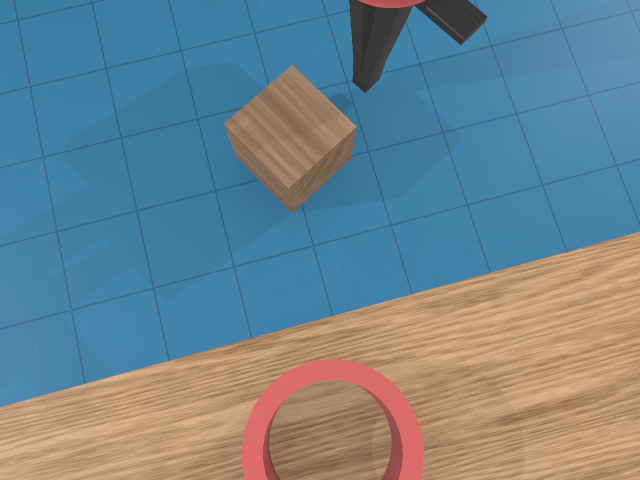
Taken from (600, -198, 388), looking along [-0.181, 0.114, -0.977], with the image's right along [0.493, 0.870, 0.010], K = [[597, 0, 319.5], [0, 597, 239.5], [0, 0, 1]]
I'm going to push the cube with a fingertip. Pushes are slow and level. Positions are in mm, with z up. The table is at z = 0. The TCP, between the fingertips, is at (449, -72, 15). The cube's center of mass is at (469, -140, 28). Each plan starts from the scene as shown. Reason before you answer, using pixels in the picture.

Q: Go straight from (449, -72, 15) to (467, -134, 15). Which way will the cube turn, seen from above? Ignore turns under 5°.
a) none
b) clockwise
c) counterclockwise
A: Center of mass: (291, 142)
Path: (366, 80) to (299, 143)
The line of the push goes through the center of mass.
That leaves almost no lever to turn it.
Answer: a

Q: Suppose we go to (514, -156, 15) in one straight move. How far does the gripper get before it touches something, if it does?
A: Path of the gripper's tip: (366, 80) to (304, 219)
Height above the table: 15 mm to 15 mm
After 39 mm, a finger hits the cube at (328, 101).
Answer: About 39 mm
